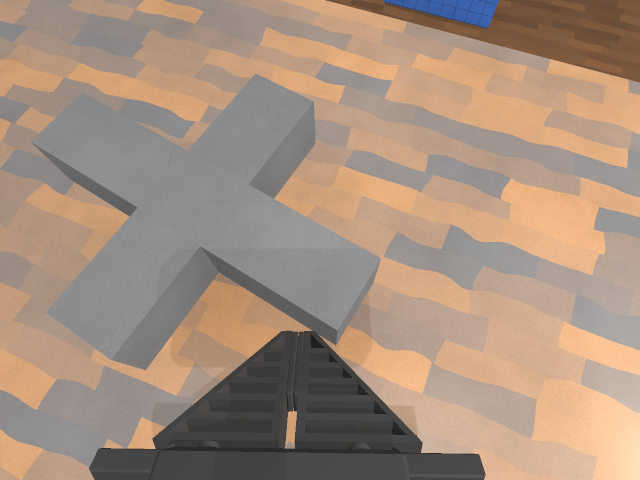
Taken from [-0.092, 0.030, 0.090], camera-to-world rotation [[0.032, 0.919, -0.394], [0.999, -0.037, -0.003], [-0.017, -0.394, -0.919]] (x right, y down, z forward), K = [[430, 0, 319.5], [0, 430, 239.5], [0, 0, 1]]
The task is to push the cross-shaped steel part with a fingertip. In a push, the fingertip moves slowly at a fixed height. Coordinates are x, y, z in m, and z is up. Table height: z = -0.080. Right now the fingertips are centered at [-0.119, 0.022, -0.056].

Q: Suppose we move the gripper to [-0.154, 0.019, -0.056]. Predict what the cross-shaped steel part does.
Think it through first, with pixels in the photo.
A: The push goes from [298, 340] to [289, 243].
In the photo, it goes mostly up.
The center of mass is at [203, 213]. Projected to the push's height, it's at [196, 201].
The push's line passes right of the center of mass.
Pushing up, right of the center of mass, turns it counterclockwise.
Answer: It slides, and turns counterclockwise by about 15° (seen from above).

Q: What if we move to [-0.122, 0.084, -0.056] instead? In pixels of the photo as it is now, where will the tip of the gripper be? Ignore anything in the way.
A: [482, 322]
